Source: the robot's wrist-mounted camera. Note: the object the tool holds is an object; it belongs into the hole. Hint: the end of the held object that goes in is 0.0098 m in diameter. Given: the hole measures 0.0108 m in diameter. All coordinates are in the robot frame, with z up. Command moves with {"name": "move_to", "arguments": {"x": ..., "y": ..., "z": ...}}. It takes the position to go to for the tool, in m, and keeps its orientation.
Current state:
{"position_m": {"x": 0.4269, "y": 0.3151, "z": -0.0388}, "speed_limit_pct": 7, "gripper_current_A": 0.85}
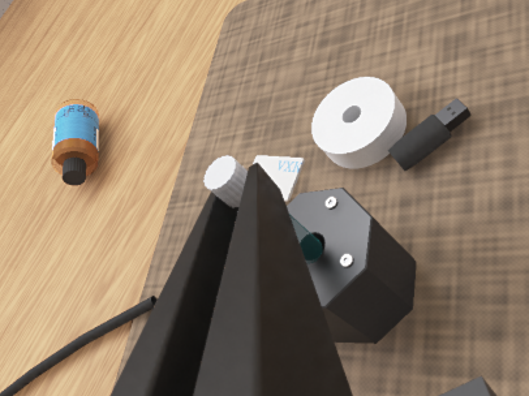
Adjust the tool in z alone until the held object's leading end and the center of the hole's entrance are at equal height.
{"name": "move_to", "arguments": {"x": 0.4269, "y": 0.3151, "z": -0.0418}}
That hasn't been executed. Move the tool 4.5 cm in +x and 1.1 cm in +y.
{"name": "move_to", "arguments": {"x": 0.4719, "y": 0.3261, "z": -0.0388}}
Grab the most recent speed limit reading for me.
7%
